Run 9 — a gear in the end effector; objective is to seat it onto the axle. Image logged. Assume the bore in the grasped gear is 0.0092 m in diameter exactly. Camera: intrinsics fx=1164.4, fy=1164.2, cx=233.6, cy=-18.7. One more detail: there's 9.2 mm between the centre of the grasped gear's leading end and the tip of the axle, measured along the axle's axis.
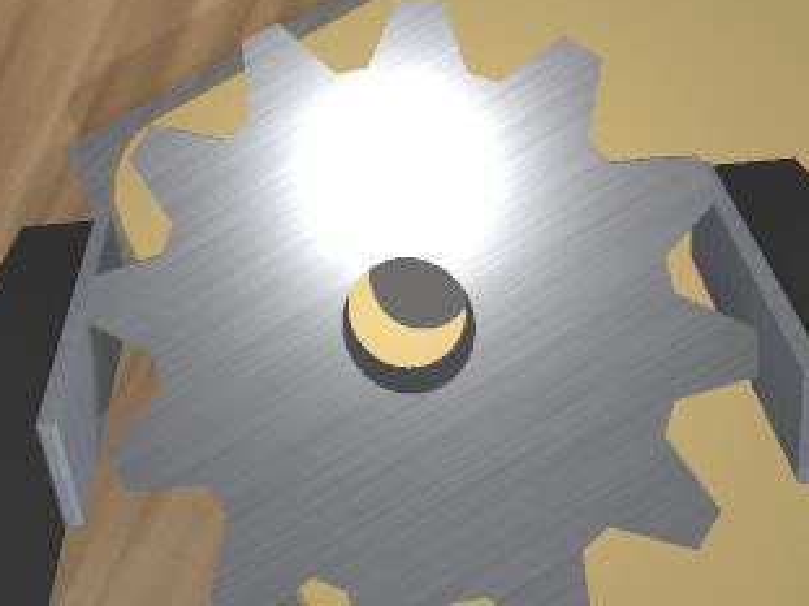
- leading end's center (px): [406, 306]
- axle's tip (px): [421, 275]
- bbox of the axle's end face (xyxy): [369, 223, 473, 329]
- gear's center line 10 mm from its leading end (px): [408, 323]
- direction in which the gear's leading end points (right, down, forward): [0.14, 0.16, 0.98]
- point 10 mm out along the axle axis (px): [423, 276]
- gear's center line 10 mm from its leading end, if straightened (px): [407, 310]
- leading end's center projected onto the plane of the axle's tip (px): [406, 303]

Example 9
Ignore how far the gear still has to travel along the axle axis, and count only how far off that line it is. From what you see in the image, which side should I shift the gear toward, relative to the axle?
The right

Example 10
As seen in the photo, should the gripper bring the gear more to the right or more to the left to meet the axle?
It should bring it more to the right.

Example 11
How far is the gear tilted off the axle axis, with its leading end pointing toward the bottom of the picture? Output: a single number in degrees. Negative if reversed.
-5

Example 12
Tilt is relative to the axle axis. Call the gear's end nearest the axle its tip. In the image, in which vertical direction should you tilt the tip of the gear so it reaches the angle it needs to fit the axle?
Down

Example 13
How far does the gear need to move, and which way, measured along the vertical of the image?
2.3 mm toward the top

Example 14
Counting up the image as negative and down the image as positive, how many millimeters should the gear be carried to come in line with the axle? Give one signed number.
-2.3 mm
